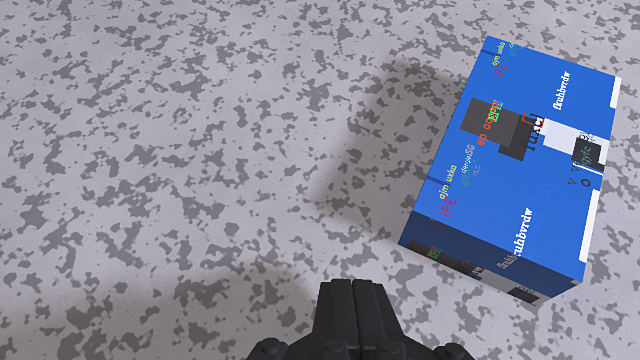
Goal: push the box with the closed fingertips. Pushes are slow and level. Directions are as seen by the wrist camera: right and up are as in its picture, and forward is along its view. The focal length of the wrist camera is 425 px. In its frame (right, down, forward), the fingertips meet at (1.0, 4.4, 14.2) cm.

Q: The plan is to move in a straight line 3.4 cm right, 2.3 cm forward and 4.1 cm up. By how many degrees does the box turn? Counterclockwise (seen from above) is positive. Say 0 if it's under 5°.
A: -10

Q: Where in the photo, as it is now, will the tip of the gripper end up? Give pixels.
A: (434, 189)

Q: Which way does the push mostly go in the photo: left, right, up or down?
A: up
